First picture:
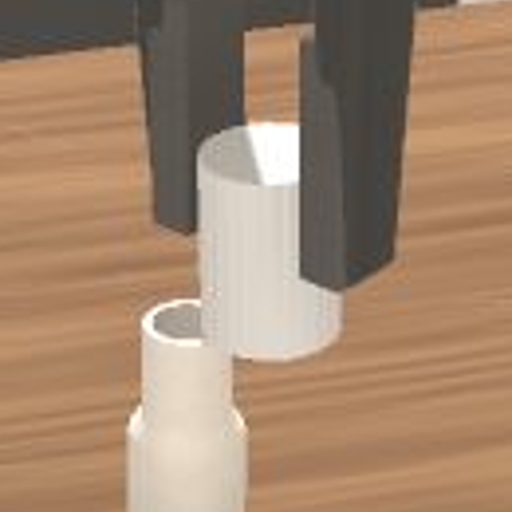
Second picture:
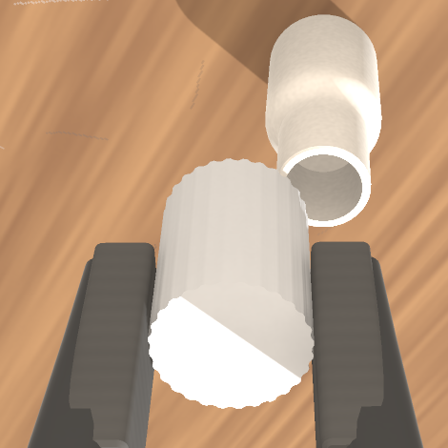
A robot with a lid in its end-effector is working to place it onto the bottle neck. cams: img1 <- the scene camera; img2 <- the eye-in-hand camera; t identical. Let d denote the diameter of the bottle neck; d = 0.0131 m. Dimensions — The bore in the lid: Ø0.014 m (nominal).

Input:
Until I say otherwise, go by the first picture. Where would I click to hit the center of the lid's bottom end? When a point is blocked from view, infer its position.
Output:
(271, 326)
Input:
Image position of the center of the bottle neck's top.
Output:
(188, 322)
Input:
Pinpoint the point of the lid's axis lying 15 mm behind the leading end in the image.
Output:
(270, 232)
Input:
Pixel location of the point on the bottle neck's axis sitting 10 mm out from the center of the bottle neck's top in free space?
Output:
(188, 261)
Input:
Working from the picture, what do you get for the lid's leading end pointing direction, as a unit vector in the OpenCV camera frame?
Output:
[0.02, 0.85, 0.53]
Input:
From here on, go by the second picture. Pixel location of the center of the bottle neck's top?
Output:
(323, 188)
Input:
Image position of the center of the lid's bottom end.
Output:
(235, 221)
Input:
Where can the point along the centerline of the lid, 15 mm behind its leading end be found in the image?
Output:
(233, 286)
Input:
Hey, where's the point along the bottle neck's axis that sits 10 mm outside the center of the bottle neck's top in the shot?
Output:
(323, 229)
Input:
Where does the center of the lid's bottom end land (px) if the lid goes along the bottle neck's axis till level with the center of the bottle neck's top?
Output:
(236, 212)
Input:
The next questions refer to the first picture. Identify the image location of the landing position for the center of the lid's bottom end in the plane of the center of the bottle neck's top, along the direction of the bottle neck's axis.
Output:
(270, 339)
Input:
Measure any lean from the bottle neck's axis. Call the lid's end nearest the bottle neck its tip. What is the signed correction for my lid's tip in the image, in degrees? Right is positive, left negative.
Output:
-2°
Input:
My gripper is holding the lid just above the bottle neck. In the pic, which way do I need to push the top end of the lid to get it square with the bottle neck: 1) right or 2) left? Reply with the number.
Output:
1
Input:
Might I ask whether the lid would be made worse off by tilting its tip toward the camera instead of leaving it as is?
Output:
Yes
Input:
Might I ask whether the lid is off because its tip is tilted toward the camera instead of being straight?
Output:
Yes
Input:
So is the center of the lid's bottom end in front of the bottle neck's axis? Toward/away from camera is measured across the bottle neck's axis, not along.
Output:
yes
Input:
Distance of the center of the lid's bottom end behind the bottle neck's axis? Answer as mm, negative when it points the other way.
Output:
-4.6
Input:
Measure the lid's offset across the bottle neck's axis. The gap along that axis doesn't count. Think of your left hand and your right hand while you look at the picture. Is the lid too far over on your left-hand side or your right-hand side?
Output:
It's too far over on the right-hand side.
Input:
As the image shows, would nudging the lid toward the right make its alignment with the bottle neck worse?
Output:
Yes
